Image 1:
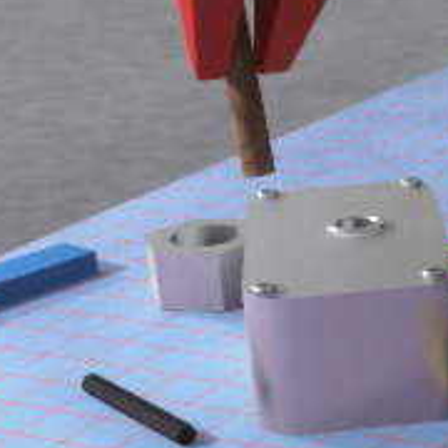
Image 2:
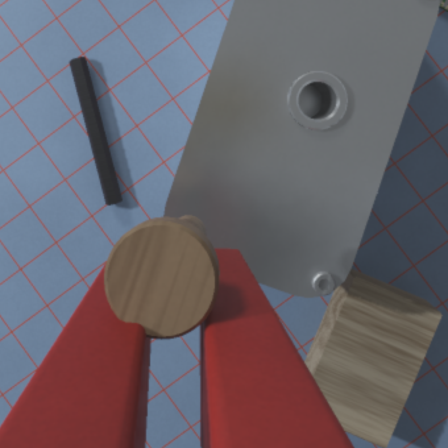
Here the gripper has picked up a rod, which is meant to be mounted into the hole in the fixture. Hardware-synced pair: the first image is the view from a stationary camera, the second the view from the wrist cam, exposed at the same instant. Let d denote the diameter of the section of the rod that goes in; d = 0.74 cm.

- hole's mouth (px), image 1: (356, 222)
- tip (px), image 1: (259, 173)
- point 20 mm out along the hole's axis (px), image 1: (350, 144)
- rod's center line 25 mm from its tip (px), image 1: (238, 63)
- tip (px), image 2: (188, 233)
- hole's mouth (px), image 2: (318, 100)
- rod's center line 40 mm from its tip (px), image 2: (167, 268)
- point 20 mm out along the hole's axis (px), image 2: (336, 99)
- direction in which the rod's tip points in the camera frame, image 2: [0.11, 0.10, 0.99]
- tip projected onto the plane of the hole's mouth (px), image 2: (190, 211)
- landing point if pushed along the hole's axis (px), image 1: (270, 276)
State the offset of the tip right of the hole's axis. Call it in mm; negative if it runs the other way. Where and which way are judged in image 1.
-21.6
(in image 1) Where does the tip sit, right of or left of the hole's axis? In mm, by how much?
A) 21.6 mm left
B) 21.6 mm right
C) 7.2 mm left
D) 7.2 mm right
A
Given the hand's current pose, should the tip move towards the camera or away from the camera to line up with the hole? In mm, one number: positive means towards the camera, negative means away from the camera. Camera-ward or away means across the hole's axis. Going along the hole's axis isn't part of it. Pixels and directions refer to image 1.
-36.6
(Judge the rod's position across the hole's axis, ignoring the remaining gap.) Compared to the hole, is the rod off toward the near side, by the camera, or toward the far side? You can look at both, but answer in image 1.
Toward the near side, 36.6 mm.
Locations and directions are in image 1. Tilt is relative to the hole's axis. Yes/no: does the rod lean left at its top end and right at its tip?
yes
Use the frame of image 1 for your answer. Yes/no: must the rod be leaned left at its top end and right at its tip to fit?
no
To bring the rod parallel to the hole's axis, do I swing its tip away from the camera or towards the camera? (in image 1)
away
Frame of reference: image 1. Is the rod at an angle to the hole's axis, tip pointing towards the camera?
yes
